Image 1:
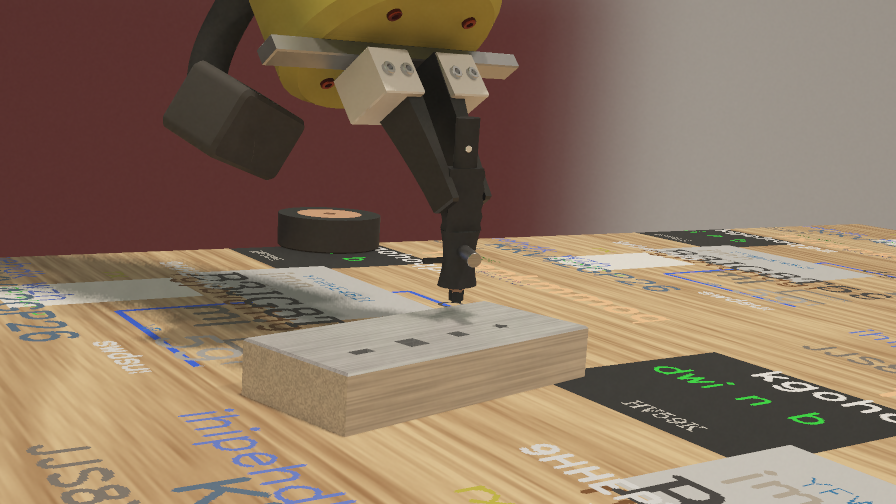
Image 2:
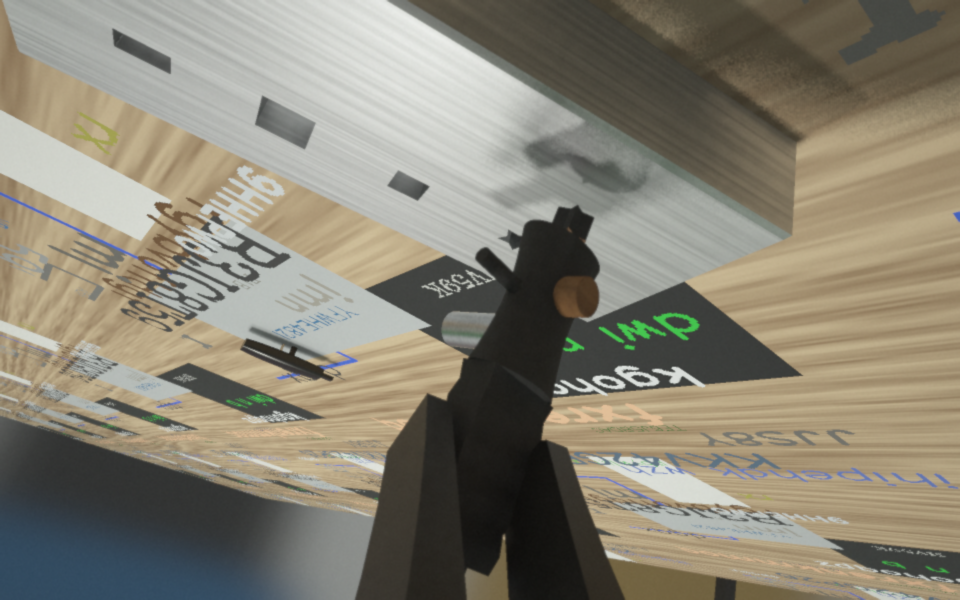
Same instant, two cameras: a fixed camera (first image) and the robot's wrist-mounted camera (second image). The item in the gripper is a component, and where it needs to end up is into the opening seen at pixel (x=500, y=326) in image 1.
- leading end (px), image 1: (455, 301)
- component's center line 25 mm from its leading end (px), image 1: (460, 228)
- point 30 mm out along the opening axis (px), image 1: (506, 233)
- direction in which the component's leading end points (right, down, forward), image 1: [-0.06, 0.95, 0.29]
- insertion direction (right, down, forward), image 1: [-0.06, 0.99, 0.16]
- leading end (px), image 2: (576, 214)
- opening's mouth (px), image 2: (516, 240)
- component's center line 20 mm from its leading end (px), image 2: (523, 348)
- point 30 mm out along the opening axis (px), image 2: (469, 416)
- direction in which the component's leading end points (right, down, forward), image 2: [0.37, -0.86, 0.35]
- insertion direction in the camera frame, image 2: [0.25, -0.88, 0.41]
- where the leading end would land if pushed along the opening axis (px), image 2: (582, 186)
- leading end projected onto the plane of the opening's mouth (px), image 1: (455, 314)
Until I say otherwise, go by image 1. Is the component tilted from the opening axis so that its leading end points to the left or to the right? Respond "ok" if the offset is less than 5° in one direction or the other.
ok
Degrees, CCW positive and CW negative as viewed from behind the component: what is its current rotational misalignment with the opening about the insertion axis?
-25°
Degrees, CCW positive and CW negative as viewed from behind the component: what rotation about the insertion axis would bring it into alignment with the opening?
25°
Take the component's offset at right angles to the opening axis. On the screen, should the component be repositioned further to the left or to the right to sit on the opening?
It should be repositioned further to the right.
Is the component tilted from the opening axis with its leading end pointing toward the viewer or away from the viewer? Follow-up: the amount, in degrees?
8° away
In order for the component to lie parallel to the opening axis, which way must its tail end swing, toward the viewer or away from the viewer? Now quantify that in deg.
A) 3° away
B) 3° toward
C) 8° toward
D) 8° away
D
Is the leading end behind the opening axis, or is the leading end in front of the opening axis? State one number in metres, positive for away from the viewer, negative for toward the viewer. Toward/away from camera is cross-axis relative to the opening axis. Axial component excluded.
0.013
